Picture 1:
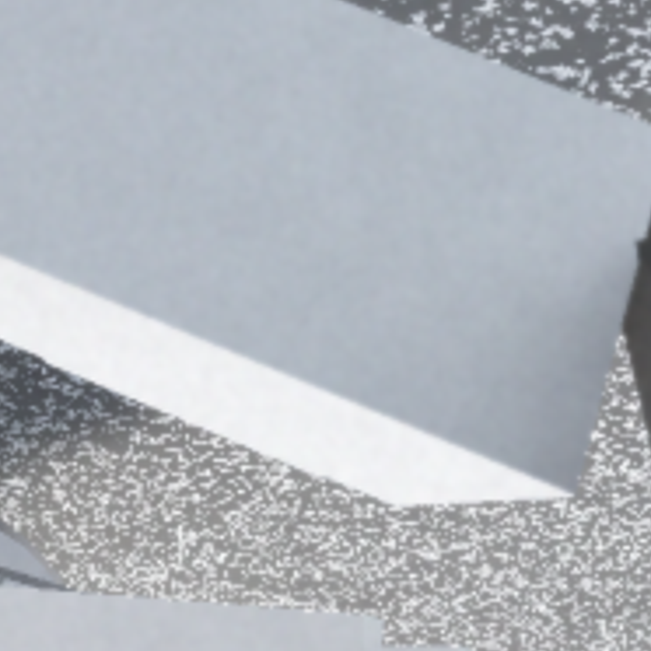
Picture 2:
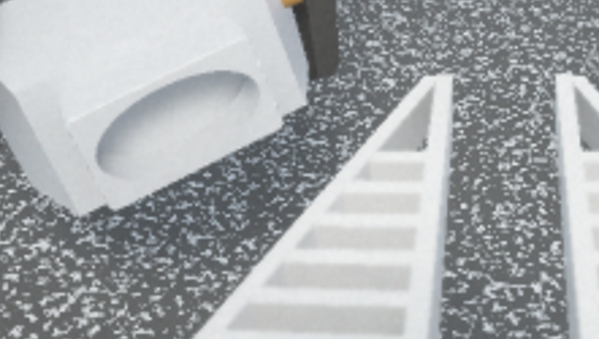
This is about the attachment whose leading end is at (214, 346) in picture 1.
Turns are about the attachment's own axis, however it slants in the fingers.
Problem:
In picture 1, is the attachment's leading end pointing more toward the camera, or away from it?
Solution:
Away

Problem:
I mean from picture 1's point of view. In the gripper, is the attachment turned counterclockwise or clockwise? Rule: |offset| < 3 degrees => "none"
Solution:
Clockwise

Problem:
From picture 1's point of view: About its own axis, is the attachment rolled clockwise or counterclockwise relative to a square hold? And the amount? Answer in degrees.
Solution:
Clockwise, 20 degrees

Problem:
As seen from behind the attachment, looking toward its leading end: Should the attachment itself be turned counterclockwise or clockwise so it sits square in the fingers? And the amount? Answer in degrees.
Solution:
Counterclockwise, 20 degrees
